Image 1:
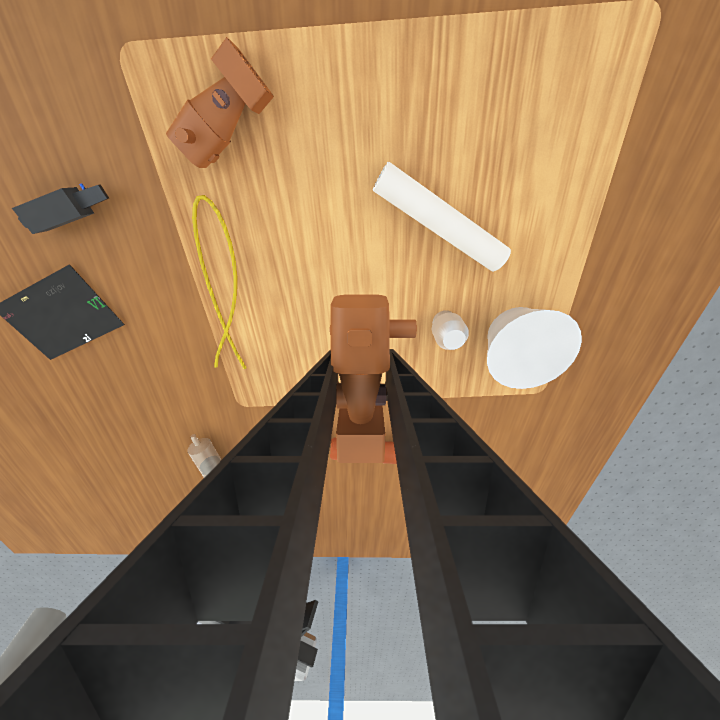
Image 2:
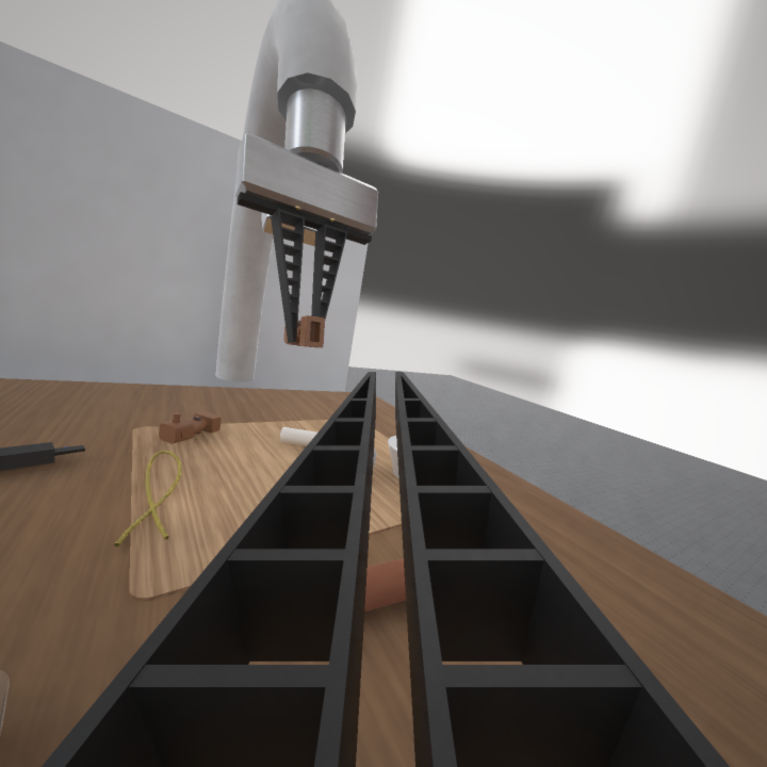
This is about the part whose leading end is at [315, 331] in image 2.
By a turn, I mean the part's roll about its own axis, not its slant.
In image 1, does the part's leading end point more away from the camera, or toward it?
away

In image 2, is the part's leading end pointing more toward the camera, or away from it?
toward
